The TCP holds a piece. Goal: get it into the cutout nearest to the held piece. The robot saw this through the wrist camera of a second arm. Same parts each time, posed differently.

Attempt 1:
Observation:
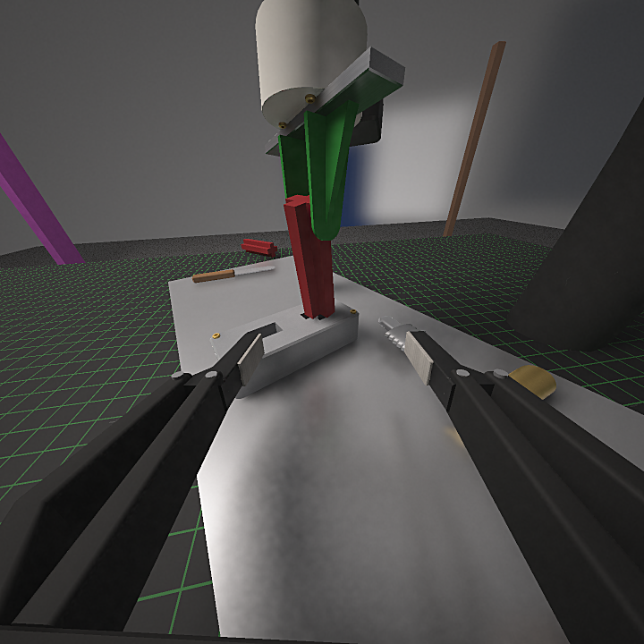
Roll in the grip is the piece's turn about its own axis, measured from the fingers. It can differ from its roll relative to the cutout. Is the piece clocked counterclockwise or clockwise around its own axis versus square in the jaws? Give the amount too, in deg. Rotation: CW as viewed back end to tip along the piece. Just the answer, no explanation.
counterclockwise, 12°
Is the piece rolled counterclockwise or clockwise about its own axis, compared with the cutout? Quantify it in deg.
counterclockwise, 11°
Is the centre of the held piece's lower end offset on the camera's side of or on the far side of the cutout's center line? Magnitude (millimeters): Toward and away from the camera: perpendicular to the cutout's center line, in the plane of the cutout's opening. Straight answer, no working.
camera's side, 2.0 mm
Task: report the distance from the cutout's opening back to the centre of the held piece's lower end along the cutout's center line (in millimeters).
4.4 mm

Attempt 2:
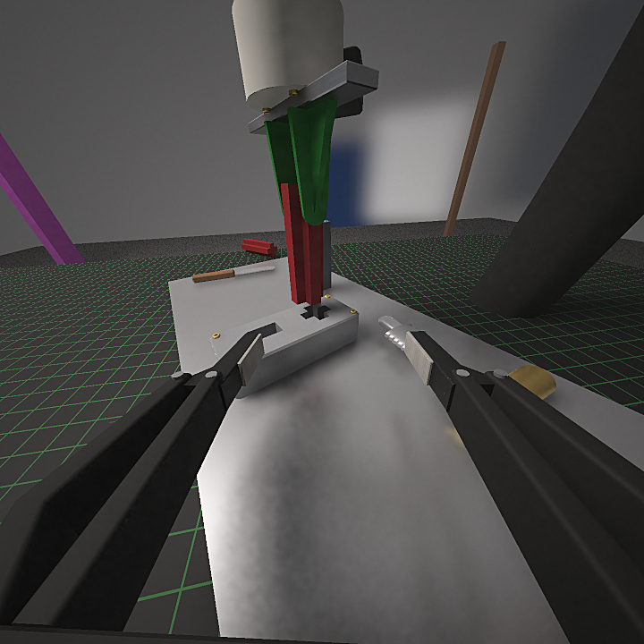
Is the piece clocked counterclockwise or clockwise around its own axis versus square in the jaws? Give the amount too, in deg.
0°
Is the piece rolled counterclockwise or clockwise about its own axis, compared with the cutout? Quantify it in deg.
0°
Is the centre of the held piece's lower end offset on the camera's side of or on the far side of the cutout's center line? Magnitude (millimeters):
far side, 6.5 mm
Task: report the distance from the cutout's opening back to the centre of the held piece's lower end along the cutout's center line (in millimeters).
11.0 mm

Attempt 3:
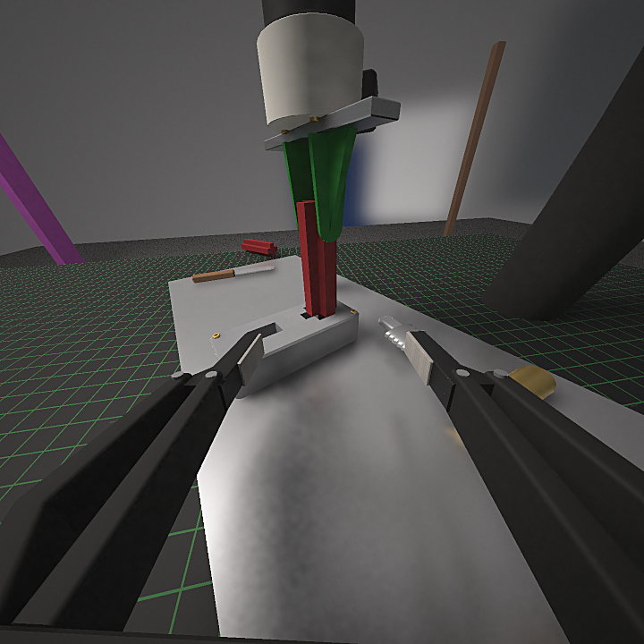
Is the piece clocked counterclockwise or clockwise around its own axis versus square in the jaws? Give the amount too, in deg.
0°
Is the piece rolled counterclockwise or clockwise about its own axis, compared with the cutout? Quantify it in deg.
0°
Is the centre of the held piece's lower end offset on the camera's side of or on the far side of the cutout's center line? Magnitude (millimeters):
far side, 3.2 mm
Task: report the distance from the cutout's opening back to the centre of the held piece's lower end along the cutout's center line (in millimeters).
0.1 mm

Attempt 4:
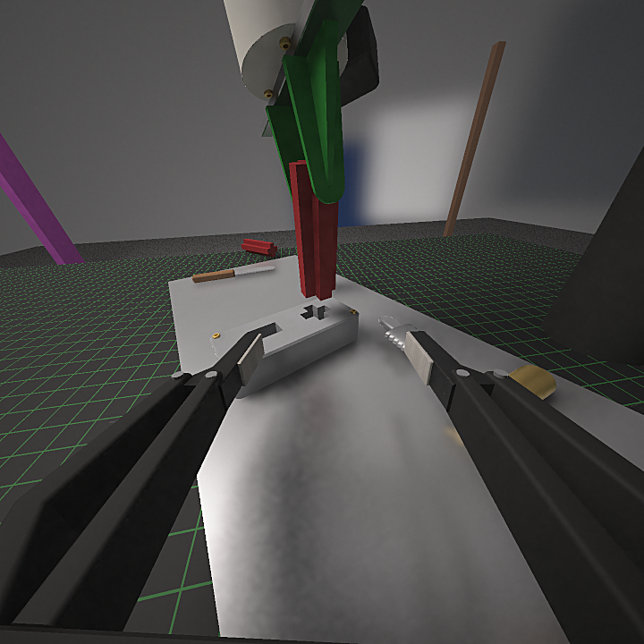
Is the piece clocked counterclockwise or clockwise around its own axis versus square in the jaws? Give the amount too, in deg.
clockwise, 1°
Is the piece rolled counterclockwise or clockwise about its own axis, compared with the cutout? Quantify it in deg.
clockwise, 8°
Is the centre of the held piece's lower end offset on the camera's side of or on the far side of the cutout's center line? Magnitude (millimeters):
camera's side, 2.3 mm
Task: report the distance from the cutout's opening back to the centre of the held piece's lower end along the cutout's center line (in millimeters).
22.0 mm

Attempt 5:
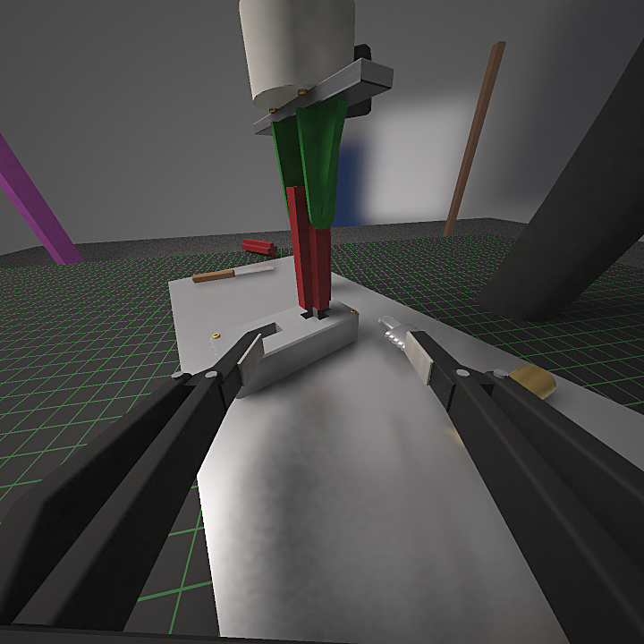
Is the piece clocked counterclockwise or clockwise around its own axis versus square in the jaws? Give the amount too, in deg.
0°
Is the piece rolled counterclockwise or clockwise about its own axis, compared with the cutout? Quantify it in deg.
0°
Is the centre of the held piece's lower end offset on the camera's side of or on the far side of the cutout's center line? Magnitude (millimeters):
0.0 mm
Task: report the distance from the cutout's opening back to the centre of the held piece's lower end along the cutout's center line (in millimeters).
9.3 mm

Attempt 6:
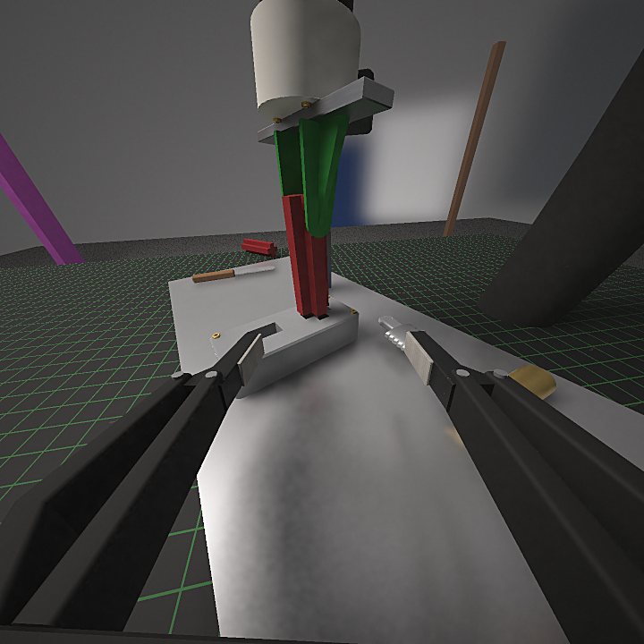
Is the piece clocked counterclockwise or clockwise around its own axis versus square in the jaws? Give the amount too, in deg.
0°
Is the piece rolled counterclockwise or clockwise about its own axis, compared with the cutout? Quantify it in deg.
0°
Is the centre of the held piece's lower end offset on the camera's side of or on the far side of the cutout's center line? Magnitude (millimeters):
camera's side, 1.3 mm
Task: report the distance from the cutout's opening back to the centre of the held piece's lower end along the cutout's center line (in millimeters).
4.6 mm

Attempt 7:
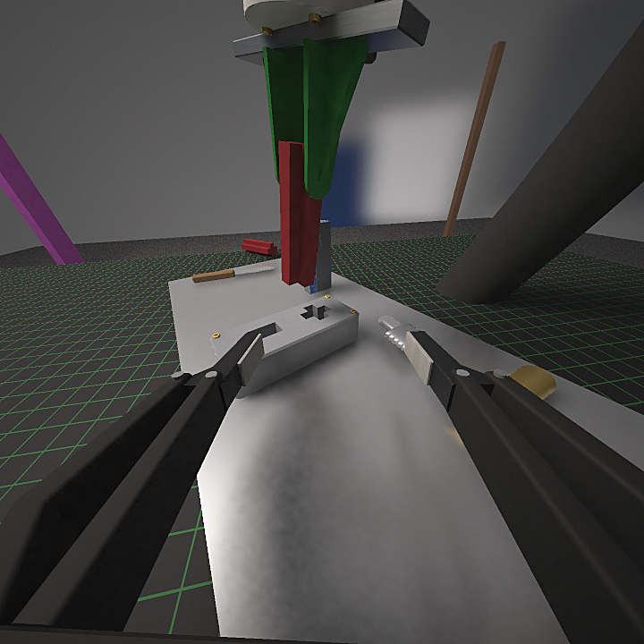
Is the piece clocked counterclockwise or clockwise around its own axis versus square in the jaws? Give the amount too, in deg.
0°
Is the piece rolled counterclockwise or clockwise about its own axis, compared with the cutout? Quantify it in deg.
counterclockwise, 8°
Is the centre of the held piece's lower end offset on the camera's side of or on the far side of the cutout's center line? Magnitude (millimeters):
far side, 4.5 mm
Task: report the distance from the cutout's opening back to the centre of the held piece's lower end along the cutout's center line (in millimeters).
31.7 mm

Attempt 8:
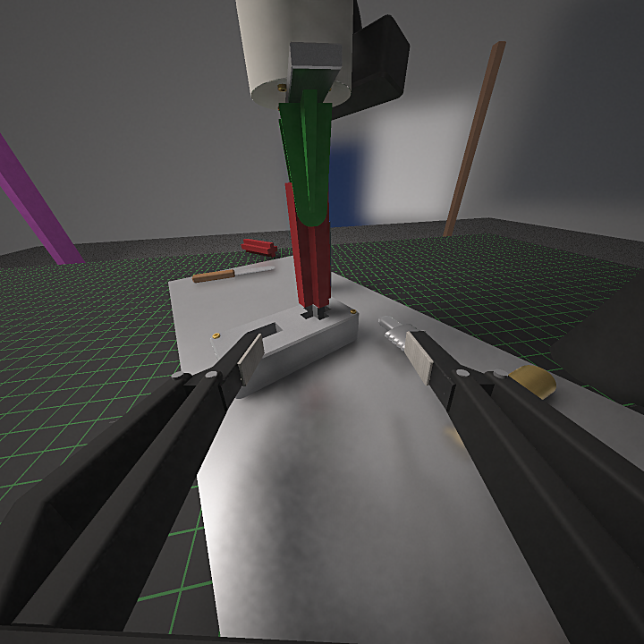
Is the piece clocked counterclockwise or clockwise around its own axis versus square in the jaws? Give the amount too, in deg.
counterclockwise, 26°
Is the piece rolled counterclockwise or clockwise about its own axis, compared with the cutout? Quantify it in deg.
0°
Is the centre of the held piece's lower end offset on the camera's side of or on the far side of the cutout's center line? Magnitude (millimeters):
0.0 mm
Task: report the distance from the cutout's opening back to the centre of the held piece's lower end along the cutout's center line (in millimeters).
11.7 mm
